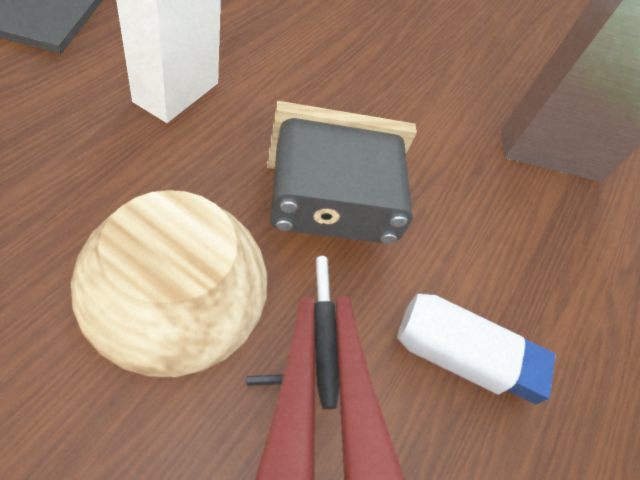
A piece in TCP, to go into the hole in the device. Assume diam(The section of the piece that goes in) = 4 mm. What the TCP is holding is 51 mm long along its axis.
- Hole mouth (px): (326,216)
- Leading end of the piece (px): (321,257)
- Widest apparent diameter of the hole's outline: 12 px
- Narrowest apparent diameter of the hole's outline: 7 px
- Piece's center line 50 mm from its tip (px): (329,403)
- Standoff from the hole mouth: 17.5 mm
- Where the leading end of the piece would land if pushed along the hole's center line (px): (322,217)
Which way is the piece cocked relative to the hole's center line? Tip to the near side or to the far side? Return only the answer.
Near side
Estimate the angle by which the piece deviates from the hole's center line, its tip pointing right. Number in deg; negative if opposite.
-3
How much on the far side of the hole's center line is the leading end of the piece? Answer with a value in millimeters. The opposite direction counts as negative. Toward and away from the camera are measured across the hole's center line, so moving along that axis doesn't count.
0.7
